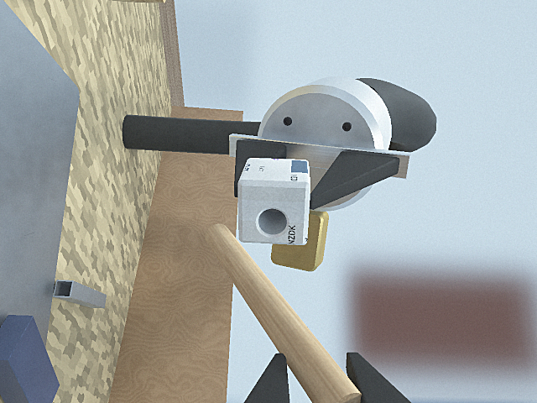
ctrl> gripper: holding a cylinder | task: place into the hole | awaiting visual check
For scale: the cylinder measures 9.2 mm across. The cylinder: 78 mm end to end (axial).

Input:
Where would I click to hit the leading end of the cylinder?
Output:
(217,235)
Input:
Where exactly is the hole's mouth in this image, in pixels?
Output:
(272,222)
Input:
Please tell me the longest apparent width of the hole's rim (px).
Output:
29 px
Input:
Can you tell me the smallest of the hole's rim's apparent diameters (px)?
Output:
26 px
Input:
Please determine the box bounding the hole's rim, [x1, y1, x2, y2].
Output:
[258, 209, 286, 235]
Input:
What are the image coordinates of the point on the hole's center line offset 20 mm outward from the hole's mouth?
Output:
(268,248)
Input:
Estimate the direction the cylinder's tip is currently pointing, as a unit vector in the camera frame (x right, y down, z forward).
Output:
[-0.43, -0.38, 0.82]
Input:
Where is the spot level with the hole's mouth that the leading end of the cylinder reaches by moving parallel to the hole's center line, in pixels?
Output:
(222,220)
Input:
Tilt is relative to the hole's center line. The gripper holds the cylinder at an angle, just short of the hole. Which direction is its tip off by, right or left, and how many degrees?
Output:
Left, 29 degrees
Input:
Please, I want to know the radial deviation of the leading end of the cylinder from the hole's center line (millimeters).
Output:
19 mm
